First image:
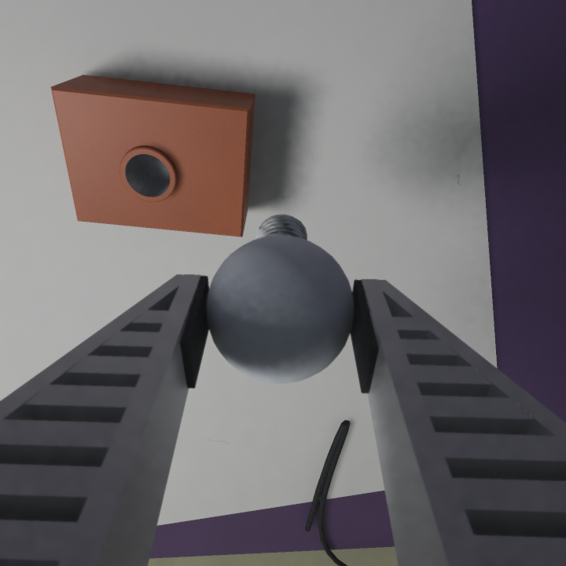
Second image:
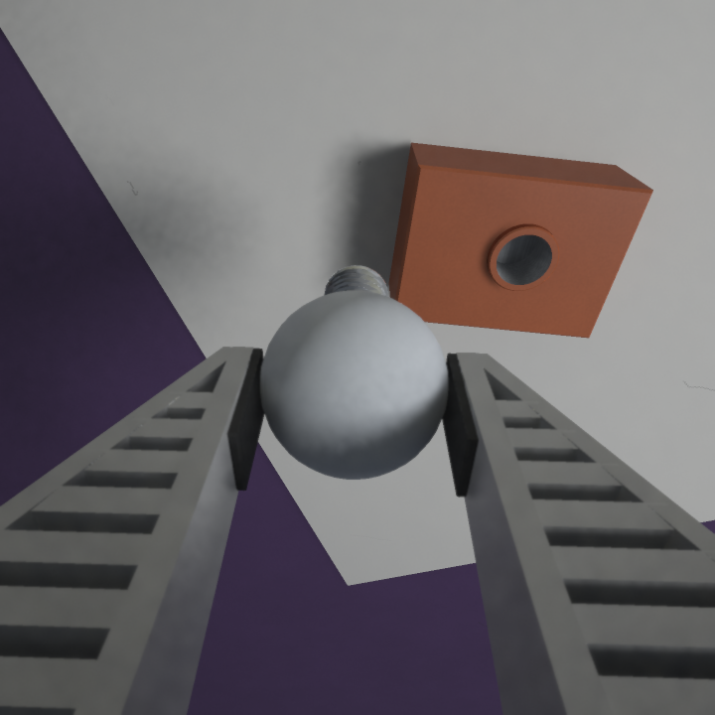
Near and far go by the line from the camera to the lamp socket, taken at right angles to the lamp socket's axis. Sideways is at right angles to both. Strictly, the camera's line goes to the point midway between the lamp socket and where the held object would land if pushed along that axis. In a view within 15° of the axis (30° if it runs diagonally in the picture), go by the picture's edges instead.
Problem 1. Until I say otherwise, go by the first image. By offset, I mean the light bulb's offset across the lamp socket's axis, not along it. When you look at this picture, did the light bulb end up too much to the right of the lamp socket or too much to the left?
right
